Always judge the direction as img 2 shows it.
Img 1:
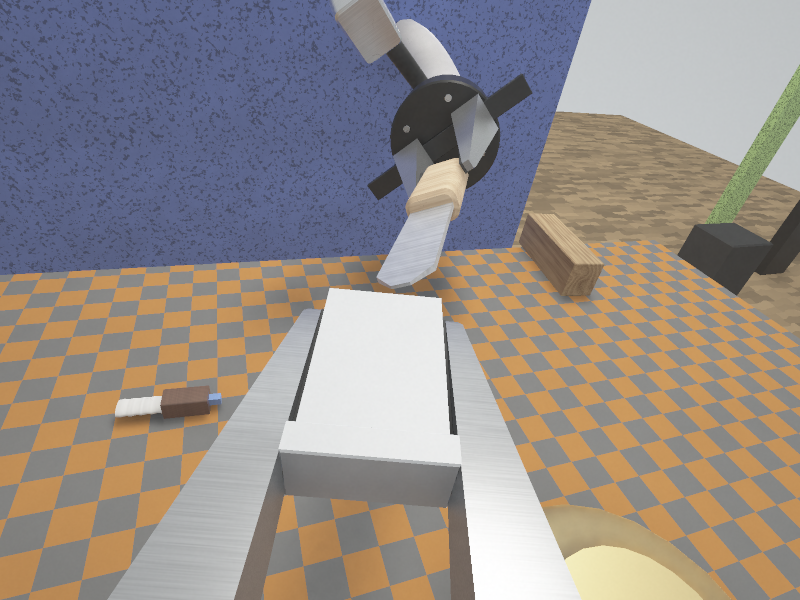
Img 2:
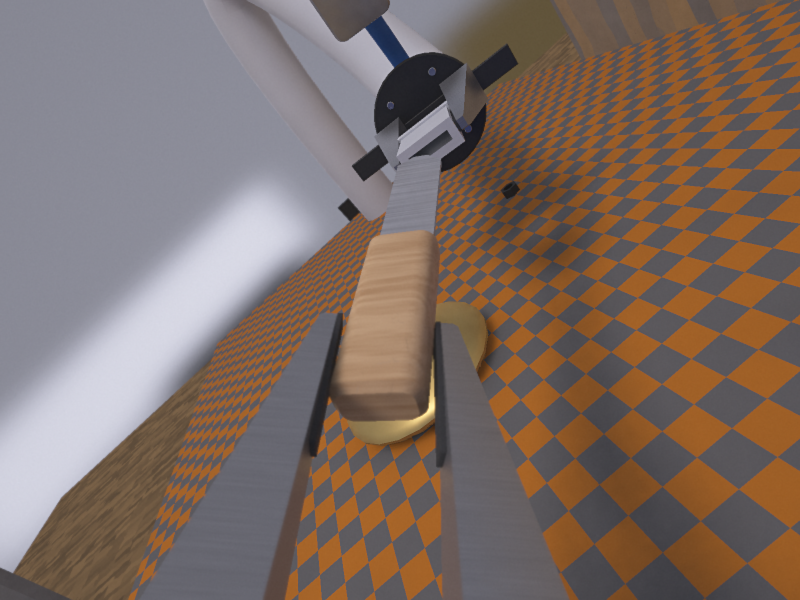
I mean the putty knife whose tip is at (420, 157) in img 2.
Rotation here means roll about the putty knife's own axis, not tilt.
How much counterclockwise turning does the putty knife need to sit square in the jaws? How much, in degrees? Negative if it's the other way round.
-17
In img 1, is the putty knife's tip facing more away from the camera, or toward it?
Toward
